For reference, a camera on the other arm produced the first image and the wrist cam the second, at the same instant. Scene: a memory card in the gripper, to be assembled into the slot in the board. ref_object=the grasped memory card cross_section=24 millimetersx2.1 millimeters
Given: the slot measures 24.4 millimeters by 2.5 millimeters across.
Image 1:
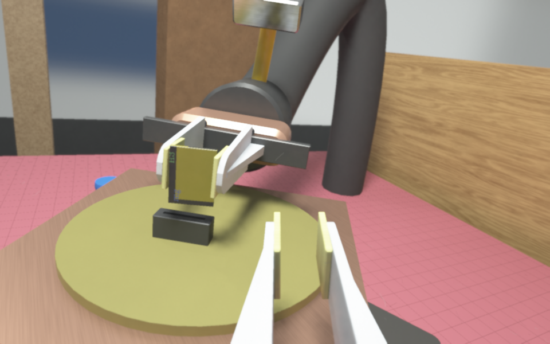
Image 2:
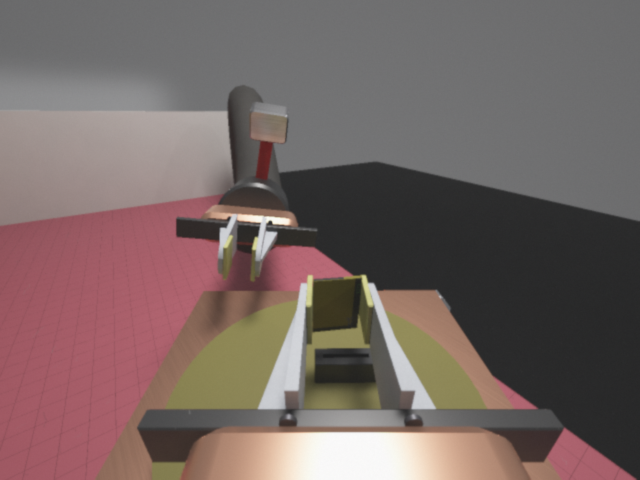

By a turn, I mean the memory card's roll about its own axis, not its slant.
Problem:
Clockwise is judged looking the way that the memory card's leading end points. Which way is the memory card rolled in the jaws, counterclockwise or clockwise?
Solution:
Counterclockwise
